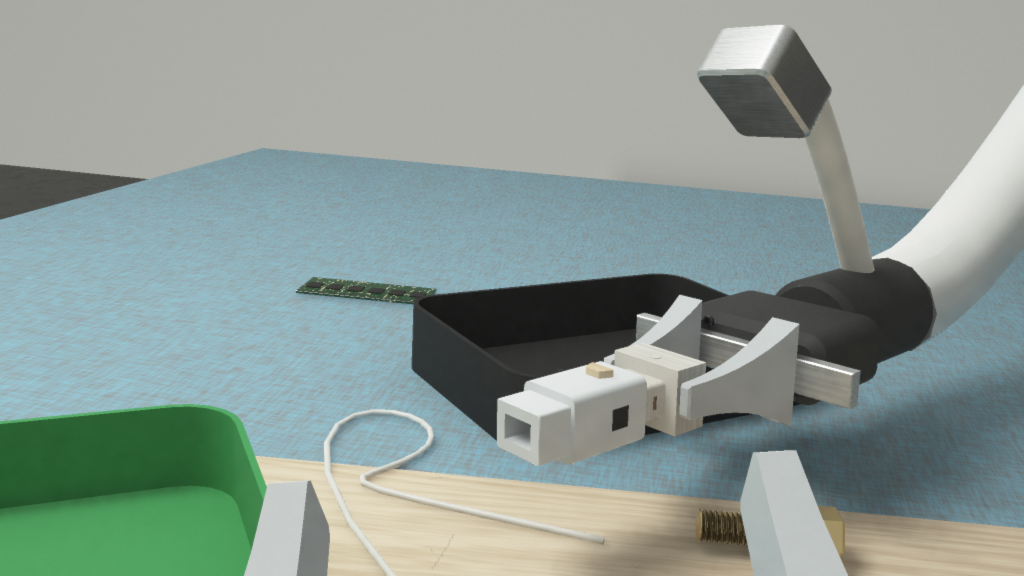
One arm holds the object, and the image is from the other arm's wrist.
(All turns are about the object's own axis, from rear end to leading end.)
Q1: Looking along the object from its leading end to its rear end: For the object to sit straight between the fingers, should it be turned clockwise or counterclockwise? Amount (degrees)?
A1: 0°
